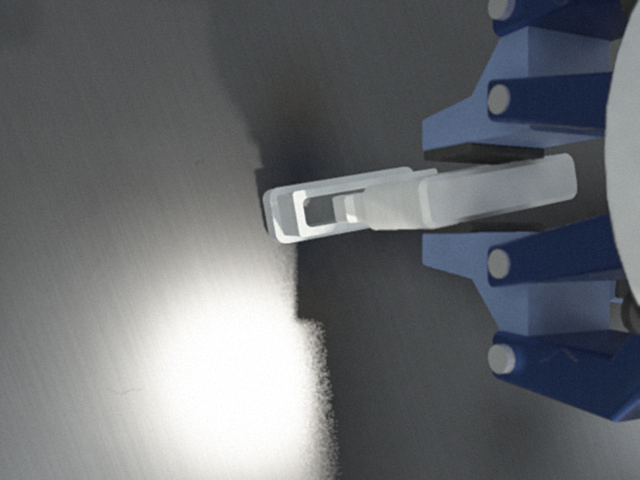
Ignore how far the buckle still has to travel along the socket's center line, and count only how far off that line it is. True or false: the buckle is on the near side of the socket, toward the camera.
False

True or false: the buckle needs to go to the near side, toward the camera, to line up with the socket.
True

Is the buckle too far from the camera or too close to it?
Too far from the camera, by 0.7 mm.

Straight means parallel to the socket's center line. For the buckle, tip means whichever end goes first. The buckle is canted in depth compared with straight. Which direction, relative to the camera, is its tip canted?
Toward the camera

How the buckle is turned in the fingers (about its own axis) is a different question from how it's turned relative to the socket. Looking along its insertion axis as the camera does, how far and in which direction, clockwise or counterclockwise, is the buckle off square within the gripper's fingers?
It's 10° counterclockwise off square in the fingers.
